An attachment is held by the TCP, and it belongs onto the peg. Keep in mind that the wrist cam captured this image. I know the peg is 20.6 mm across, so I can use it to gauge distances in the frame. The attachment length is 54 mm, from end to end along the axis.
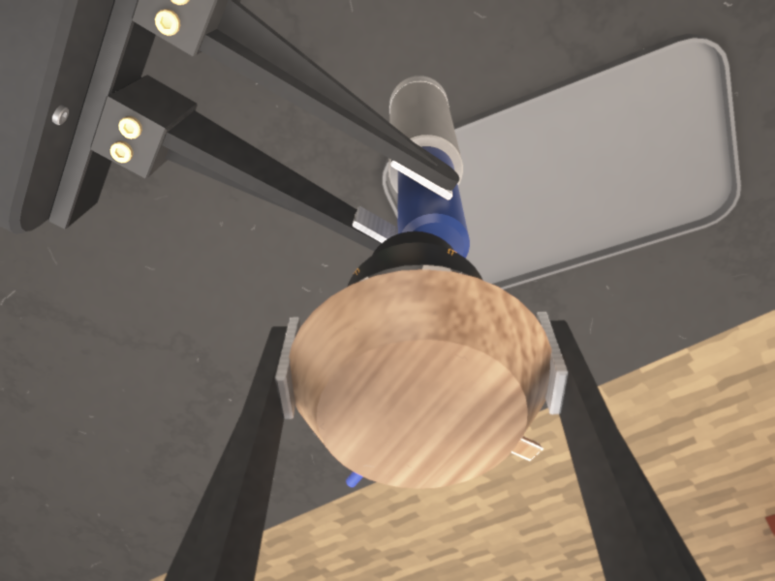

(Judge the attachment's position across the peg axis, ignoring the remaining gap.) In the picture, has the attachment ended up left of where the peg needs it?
Yes

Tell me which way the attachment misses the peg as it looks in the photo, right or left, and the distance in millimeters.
Left, 6.0 millimeters
